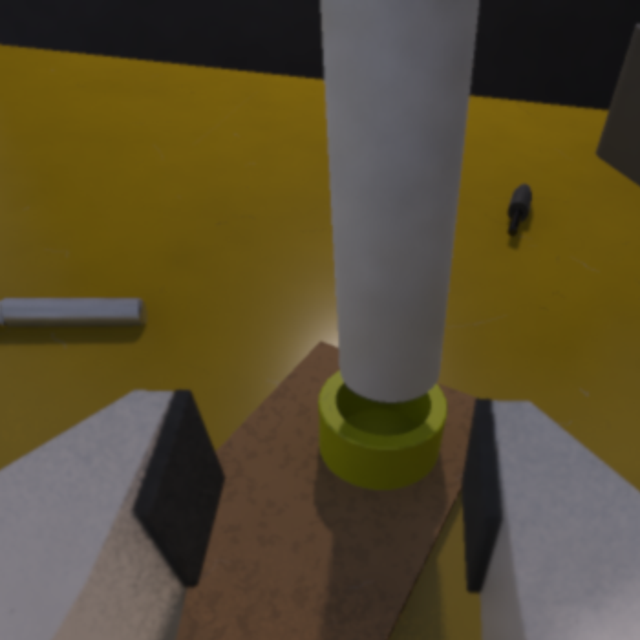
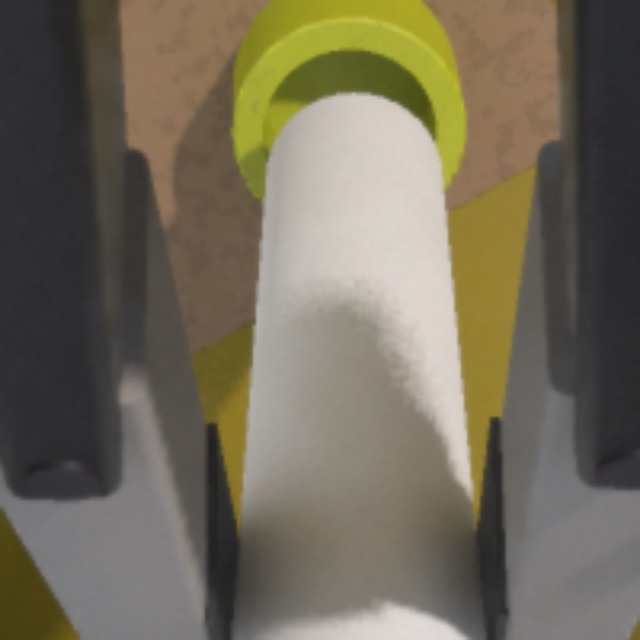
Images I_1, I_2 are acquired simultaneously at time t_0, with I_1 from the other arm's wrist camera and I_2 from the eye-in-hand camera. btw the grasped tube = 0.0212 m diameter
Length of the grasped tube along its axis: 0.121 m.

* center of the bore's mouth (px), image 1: [383, 401]
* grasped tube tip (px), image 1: [390, 368]
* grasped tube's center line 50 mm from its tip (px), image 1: [397, 109]
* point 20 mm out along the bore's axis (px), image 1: [390, 328]
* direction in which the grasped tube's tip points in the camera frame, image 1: [-0.06, 0.70, 0.71]
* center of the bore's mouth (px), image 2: [349, 135]
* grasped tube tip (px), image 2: [354, 179]
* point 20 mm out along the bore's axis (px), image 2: [356, 211]
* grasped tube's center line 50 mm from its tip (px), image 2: [356, 389]
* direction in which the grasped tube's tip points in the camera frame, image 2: [-0.01, -0.66, 0.75]
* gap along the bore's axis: 10.1 mm
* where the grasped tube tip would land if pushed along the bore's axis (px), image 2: [351, 142]
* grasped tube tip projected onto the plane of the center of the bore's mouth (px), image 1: [386, 403]

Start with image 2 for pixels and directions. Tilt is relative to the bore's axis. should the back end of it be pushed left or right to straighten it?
right

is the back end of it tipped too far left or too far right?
left

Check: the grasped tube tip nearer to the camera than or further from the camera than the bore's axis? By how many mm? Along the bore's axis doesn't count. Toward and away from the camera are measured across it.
further, 0.9 mm

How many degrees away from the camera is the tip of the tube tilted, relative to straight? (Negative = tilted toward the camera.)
2.7°

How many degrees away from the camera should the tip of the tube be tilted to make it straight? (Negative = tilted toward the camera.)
-2.7°

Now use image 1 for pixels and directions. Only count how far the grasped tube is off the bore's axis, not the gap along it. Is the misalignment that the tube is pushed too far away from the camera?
No

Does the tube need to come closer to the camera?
No.
